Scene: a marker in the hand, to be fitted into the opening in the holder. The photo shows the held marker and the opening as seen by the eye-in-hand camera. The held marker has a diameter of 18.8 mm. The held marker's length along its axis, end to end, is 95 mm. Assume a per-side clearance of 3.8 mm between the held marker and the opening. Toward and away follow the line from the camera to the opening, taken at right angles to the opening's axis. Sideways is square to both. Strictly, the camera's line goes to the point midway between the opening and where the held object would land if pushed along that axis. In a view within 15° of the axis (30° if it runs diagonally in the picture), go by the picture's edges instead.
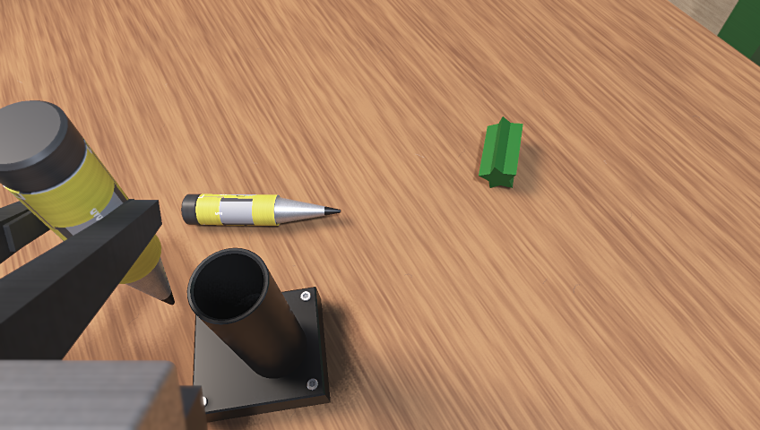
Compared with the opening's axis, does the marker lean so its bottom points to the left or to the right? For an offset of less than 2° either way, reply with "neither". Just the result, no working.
Left
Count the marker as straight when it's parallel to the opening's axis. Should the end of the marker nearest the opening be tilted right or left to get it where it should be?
right
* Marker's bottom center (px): (172, 302)
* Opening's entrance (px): (227, 284)
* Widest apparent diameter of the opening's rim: 74 px
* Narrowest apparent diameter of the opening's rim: 61 px
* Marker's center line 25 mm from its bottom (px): (145, 273)
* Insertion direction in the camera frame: [0.06, 0.51, 0.86]
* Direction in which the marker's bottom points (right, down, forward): [0.00, 0.52, 0.86]
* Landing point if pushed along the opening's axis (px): (176, 306)
